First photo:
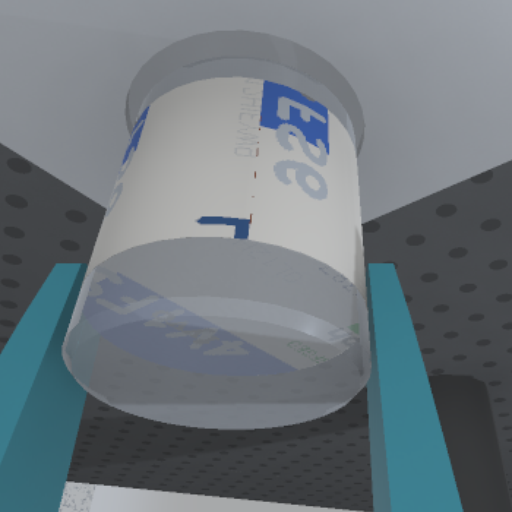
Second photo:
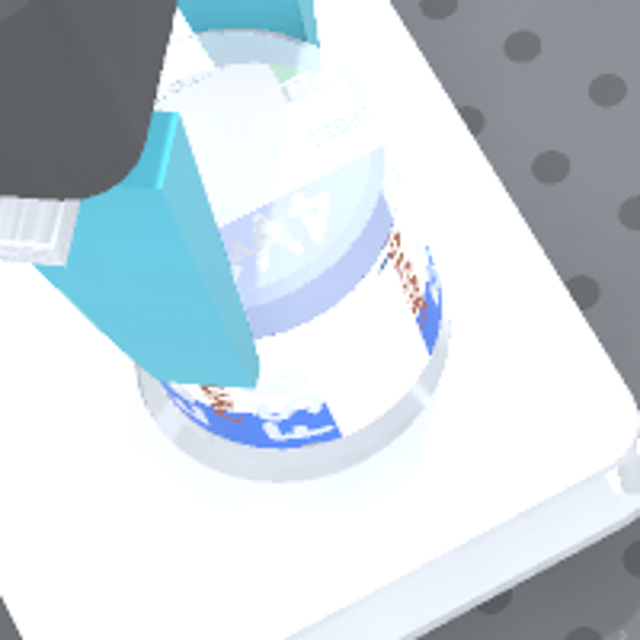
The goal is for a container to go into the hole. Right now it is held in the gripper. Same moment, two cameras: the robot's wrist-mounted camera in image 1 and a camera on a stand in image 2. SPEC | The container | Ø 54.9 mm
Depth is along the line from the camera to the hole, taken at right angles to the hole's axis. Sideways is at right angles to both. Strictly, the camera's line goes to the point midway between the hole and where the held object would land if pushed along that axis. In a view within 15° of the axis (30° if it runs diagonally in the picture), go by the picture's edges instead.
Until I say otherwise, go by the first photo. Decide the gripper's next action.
Move the container 2.5 mm closer to the camera. Then guide it straight in.
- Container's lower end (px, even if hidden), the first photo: (248,141)
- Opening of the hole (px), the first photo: (246,134)
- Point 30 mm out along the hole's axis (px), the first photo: (235,228)
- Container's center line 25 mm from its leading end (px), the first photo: (239,217)
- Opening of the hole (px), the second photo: (292,338)
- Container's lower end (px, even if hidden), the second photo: (305,338)
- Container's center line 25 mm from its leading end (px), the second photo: (273,273)
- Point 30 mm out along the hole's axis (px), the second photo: (253,259)
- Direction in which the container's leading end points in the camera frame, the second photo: [0.03, 0.36, 0.93]
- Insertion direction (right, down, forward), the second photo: [0.03, 0.36, 0.93]
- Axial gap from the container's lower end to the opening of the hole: 0.2 mm
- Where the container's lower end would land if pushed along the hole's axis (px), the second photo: (305,338)
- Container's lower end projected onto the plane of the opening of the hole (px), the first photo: (248,141)

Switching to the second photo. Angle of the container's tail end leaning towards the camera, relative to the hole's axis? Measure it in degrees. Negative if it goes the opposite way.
0
